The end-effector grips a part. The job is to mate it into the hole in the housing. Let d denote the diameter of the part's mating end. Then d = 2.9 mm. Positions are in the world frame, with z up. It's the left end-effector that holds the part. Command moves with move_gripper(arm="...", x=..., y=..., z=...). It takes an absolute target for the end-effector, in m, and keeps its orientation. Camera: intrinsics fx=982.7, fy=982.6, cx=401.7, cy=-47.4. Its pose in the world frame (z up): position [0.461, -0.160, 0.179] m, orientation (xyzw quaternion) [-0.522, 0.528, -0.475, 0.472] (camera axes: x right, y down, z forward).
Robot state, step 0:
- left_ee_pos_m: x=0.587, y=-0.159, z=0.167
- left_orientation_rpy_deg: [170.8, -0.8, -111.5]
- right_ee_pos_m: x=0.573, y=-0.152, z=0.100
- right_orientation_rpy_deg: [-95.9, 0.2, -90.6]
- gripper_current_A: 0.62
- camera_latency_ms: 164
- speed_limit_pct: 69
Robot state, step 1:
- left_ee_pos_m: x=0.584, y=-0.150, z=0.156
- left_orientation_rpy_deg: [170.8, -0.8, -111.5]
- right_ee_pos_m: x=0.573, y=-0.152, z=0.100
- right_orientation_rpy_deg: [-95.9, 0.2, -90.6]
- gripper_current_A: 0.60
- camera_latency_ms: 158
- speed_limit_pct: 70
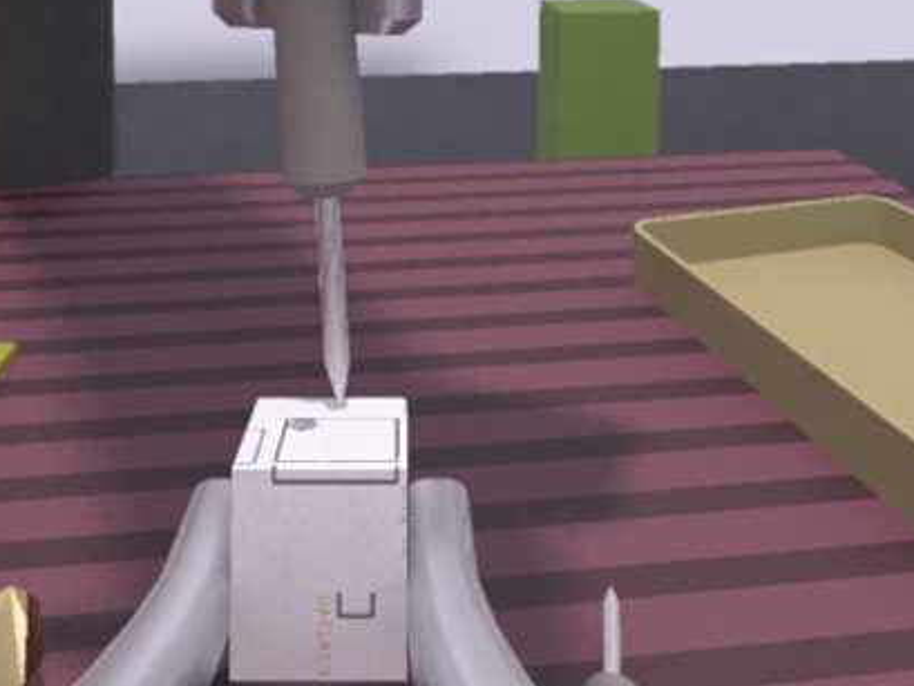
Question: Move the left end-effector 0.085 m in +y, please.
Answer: move_gripper(arm="left", x=0.584, y=-0.065, z=0.156)

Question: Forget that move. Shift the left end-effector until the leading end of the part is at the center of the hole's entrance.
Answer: move_gripper(arm="left", x=0.580, y=-0.146, z=0.156)
